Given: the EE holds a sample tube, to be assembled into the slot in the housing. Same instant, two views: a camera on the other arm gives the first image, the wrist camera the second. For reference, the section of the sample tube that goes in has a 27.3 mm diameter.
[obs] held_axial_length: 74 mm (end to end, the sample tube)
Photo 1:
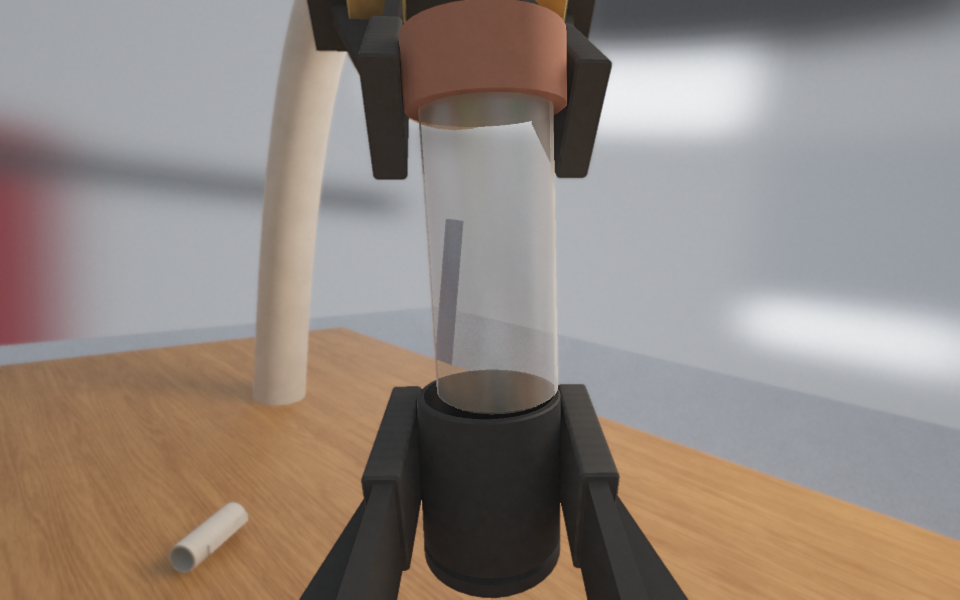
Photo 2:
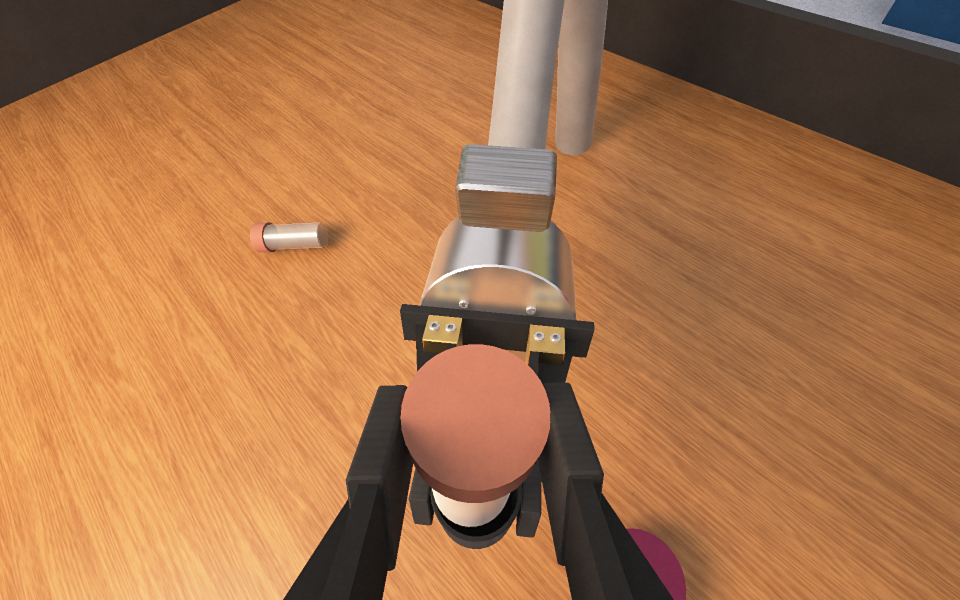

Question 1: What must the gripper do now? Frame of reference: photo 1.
Move the sample tube 2 mm to the left and 1 mm away from the viewer. Then slide it straight in.
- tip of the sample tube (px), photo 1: (497, 390)
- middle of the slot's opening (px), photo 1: (488, 391)
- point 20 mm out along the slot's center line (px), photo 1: (486, 306)
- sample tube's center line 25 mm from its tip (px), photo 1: (492, 281)
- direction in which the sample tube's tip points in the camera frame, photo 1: [0.04, 0.98, 0.17]
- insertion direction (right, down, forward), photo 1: [0.02, 0.99, 0.14]
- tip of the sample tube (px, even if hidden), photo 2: (471, 484)
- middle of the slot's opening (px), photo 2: (476, 489)
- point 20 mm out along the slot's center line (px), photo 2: (476, 477)
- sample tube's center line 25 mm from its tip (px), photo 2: (472, 466)
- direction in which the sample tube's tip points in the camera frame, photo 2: [-0.05, 0.58, 0.82]
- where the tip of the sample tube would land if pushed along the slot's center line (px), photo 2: (471, 484)
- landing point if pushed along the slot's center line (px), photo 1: (497, 393)
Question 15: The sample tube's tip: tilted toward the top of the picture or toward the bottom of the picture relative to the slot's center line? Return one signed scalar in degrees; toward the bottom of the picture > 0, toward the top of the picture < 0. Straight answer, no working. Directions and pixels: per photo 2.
2
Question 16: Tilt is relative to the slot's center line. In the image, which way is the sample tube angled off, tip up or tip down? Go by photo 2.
Tip down
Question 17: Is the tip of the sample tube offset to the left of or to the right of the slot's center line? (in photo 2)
left
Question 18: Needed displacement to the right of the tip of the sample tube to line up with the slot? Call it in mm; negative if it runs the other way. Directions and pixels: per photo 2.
2
